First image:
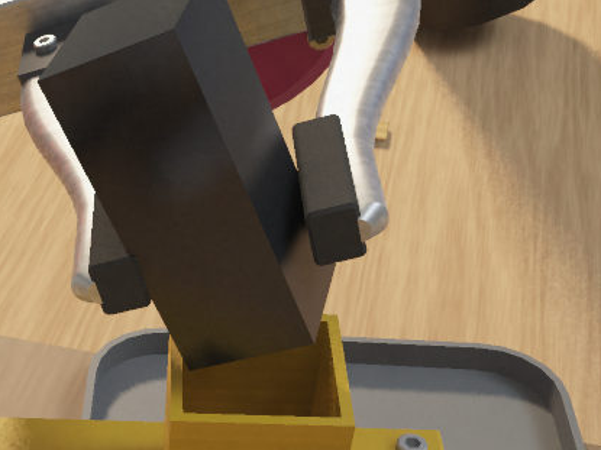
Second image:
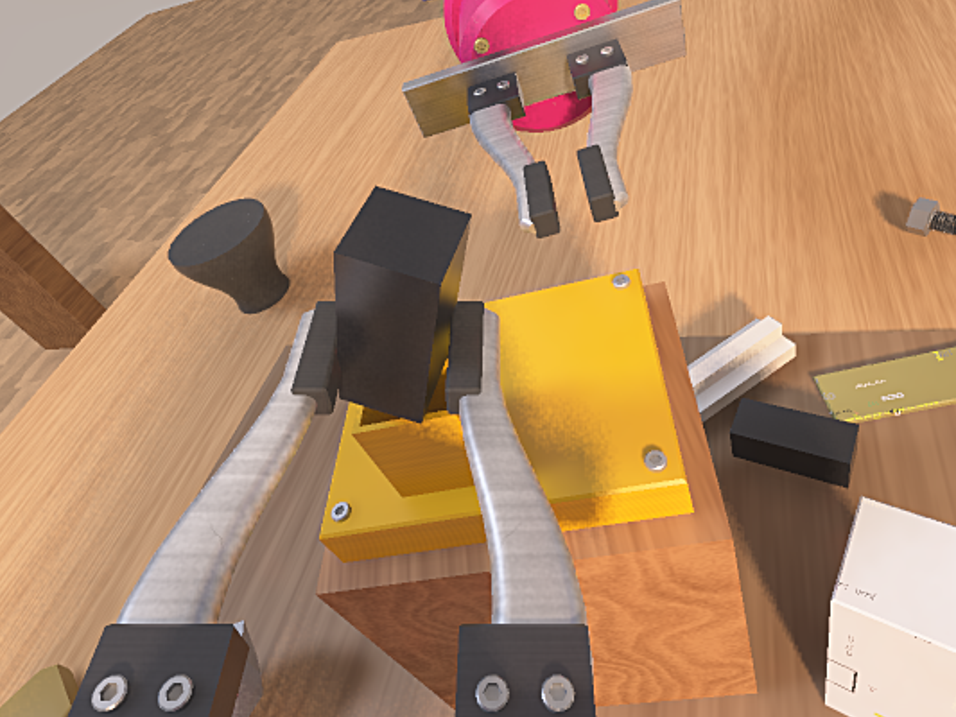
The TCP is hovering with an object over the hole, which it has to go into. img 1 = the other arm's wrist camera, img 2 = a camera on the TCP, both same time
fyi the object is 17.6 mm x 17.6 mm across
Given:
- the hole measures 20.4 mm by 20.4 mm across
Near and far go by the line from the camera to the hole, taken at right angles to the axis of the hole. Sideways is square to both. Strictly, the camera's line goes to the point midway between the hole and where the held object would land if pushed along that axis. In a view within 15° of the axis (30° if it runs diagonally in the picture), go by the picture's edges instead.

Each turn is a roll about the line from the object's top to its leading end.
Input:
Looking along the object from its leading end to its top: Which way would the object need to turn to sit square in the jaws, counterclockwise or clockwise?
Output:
clockwise
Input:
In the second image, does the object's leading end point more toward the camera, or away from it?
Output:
away
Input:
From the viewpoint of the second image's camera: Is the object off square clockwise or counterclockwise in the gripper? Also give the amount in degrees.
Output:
14.2 deg clockwise
